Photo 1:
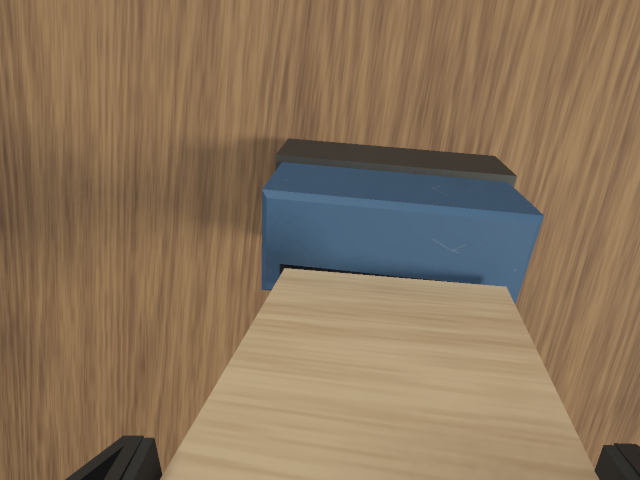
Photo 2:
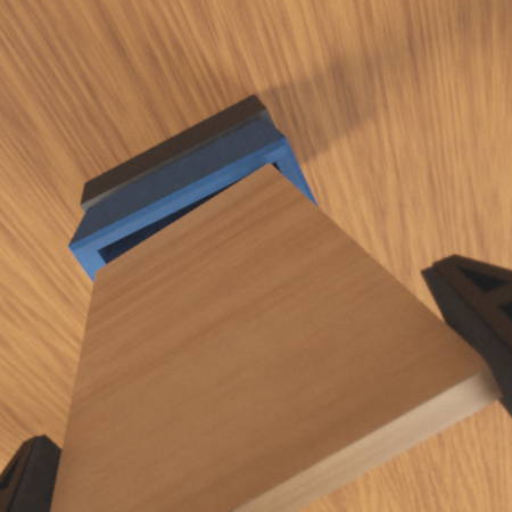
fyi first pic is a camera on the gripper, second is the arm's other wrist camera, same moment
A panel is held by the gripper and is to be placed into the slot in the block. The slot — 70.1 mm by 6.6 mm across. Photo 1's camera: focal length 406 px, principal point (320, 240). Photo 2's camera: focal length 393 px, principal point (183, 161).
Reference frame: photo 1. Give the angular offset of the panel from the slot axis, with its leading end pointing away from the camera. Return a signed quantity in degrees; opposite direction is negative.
3

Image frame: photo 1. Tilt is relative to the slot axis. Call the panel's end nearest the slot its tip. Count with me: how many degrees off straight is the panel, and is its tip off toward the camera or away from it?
3 degrees, away from the camera.

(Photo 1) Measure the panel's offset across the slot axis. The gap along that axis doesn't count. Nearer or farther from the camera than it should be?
nearer

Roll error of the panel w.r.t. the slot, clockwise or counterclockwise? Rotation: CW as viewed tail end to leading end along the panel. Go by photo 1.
Counterclockwise
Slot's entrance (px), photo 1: (383, 283)
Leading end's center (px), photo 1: (389, 285)
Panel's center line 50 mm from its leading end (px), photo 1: (383, 399)
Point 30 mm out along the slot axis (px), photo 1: (388, 342)
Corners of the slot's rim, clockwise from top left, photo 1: (279, 263), (494, 286), (489, 303), (279, 280)
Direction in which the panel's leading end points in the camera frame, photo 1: [0.18, -0.38, 0.91]
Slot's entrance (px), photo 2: (187, 215)
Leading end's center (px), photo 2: (185, 224)
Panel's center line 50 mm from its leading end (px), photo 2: (211, 323)
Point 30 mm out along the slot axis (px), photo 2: (190, 261)
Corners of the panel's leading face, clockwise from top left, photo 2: (95, 270), (269, 162), (277, 177), (106, 283)
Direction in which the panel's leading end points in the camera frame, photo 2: [-0.11, -0.29, 0.95]
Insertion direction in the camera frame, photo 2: [-0.02, -0.30, 0.95]
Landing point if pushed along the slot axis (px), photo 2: (185, 220)
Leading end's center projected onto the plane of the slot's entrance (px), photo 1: (389, 280)

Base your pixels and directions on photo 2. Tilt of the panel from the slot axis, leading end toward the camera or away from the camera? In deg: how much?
0°
